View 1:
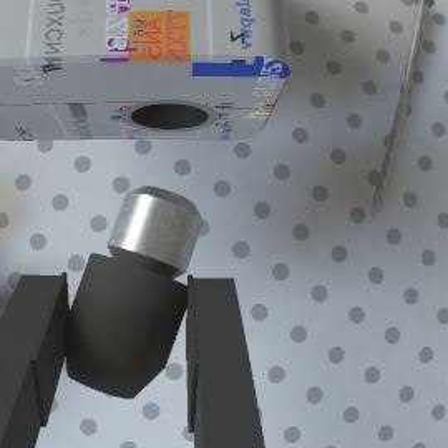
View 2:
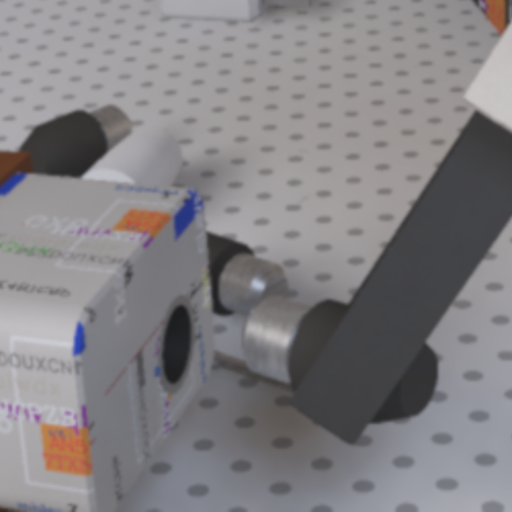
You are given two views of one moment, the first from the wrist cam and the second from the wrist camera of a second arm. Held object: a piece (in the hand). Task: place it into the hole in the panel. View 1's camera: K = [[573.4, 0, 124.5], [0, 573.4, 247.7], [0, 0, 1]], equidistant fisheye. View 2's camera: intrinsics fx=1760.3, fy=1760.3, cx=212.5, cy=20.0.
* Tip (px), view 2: (258, 331)
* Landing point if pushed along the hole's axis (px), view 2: (174, 321)
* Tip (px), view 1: (168, 197)
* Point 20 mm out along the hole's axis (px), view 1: (169, 219)
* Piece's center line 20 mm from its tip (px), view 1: (130, 304)

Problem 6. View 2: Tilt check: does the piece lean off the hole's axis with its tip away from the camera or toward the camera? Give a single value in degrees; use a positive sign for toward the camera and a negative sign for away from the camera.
-16

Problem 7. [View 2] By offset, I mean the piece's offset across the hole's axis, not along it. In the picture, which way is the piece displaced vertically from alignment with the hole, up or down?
Up

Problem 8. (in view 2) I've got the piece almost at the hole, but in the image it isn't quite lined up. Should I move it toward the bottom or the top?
bottom

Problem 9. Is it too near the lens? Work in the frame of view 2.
Yes

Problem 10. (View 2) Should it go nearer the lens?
No
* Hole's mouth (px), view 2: (177, 344)
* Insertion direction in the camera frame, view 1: [0.02, -0.99, 0.11]
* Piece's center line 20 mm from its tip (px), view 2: (347, 359)
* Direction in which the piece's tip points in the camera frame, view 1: [0.34, -0.94, 0.09]

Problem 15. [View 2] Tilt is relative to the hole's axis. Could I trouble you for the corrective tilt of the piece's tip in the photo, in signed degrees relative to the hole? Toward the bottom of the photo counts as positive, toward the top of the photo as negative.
+9°
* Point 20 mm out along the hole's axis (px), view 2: (277, 356)
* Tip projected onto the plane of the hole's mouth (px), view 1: (168, 108)
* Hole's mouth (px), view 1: (169, 117)

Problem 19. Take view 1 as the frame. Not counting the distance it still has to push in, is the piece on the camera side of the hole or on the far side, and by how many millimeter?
On the camera side, 5 mm.

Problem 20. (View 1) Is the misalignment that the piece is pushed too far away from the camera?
No
